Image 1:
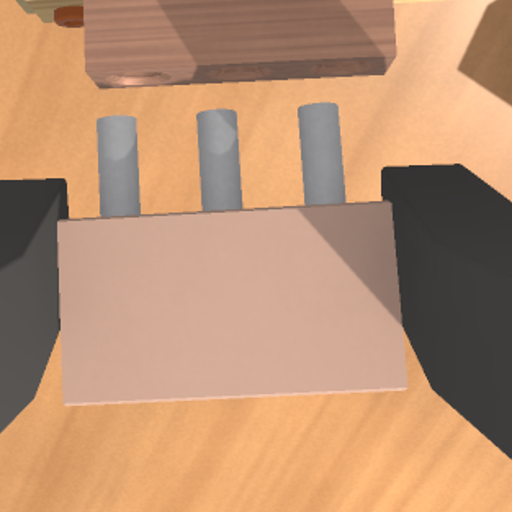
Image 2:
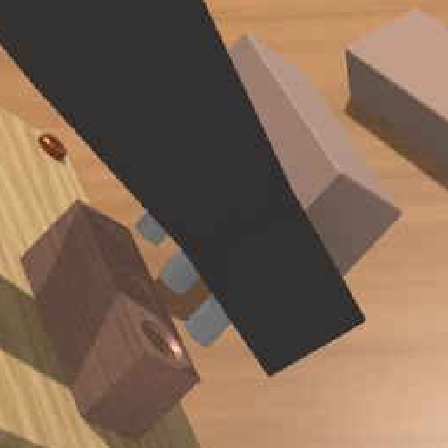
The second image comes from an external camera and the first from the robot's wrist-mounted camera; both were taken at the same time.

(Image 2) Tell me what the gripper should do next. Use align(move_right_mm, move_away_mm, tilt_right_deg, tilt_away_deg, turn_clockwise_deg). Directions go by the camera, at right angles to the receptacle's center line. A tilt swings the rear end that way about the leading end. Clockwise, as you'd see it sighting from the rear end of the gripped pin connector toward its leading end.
align(-3.2, 1.2, 2, 1, -2)
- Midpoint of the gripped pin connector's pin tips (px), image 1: (216, 113)
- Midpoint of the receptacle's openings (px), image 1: (239, 73)
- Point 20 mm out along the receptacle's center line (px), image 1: (247, 243)
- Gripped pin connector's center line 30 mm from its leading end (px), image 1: (232, 370)
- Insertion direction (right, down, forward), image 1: [-0.03, -0.99, 0.14]
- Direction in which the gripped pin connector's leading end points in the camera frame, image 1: [-0.05, -0.98, 0.18]
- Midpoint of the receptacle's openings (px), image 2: (136, 286)
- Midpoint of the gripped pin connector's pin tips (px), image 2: (171, 282)
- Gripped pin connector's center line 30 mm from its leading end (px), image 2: (309, 131)
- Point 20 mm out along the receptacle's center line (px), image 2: (231, 190)
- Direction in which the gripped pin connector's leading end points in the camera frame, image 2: [-0.67, 0.72, 0.20]
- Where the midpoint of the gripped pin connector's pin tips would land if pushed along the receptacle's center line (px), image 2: (150, 303)
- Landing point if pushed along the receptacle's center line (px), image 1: (215, 77)
